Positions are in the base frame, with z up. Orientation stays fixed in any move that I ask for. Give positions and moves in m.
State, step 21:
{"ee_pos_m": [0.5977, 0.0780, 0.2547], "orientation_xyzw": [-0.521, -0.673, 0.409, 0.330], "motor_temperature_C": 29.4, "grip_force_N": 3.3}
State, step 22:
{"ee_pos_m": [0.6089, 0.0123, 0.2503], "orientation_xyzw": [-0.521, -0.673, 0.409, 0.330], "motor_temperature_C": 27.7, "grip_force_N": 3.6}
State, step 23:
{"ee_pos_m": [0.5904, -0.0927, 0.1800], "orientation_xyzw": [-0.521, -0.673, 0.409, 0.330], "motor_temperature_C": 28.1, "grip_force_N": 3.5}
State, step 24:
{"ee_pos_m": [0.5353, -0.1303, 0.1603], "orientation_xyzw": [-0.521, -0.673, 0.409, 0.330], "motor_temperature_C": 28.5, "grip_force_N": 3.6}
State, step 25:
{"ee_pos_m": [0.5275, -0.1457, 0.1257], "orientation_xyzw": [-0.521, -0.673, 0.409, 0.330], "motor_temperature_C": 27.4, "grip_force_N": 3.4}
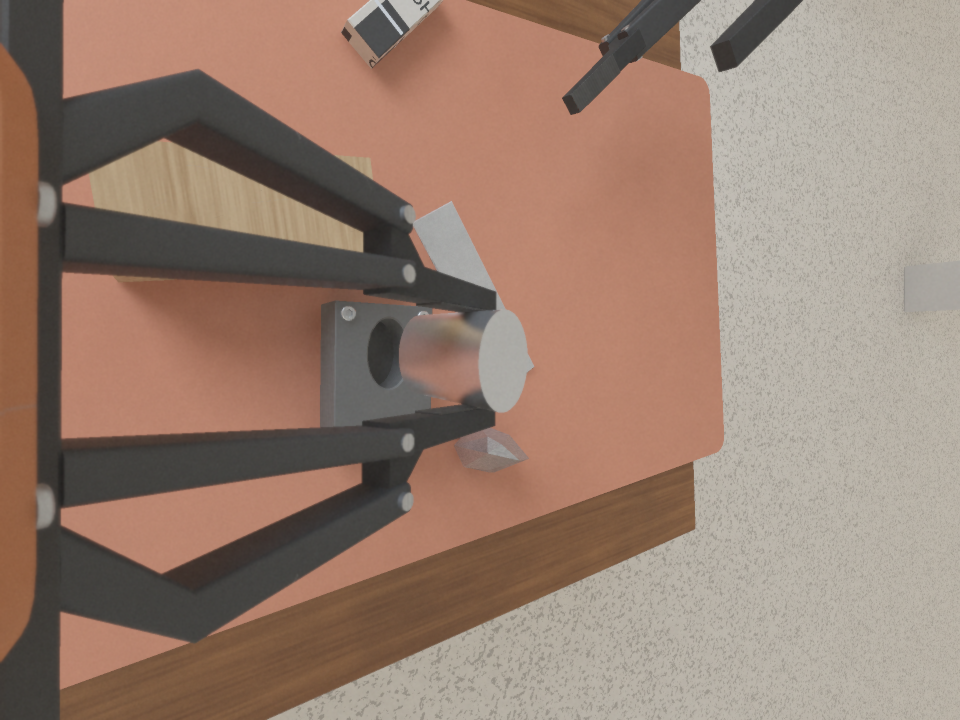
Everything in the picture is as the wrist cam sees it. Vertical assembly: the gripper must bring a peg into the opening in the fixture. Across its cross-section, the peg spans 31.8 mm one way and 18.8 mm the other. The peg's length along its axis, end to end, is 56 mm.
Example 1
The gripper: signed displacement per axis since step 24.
[-0.0078, -0.0154, -0.0346]
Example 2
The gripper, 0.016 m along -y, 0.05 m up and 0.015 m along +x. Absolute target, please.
[0.5425, -0.1617, 0.1757]
